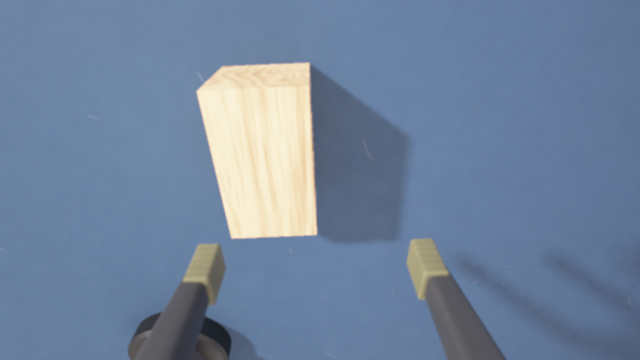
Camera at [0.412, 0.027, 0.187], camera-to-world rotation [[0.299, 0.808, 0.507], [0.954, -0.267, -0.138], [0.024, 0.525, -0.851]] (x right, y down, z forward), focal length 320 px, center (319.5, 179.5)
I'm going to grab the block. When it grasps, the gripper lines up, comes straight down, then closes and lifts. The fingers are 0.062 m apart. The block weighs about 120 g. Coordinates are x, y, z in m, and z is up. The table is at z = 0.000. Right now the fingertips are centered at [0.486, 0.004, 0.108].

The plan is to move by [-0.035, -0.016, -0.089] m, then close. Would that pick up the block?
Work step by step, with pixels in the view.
Open fingertips: [205, 94] and [323, 92]
Their height above the table: 0.019 m
Way in: clear.
The fingers overlap it by 0.028 m from their tips.
Width at the pads: 0.048 m
Once gripped, the pads press on it head-on.
Weight: about 120 g
Center of mass: [270, 151], 0.032 m horizontally from the middle of where it's gripped
The pads can hold that.
Answer: Yes
